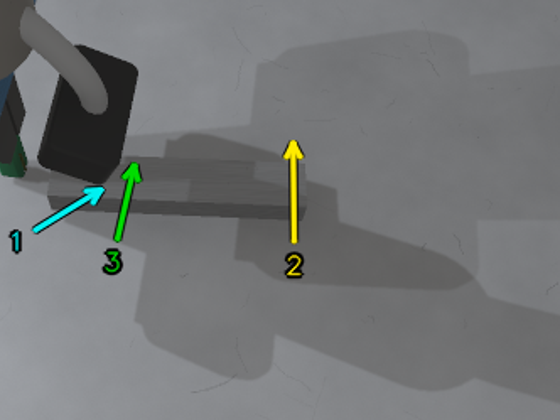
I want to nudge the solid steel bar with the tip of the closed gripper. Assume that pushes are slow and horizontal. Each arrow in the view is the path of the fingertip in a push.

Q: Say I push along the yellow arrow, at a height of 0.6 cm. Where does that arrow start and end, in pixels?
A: From [294, 241] to [293, 143]

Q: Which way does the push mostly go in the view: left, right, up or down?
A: up

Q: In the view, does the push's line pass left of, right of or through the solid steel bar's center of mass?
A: Right of it

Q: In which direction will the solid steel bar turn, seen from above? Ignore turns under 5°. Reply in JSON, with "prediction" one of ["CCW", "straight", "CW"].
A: {"prediction": "CCW"}
